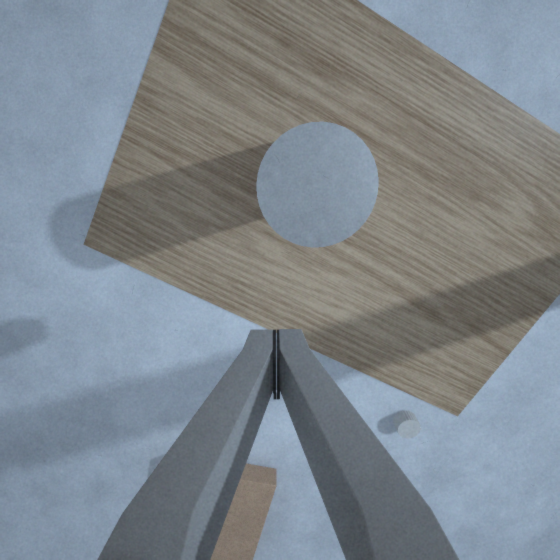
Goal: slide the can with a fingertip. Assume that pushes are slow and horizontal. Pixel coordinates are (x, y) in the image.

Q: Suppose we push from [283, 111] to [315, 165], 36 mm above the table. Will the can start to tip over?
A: No.
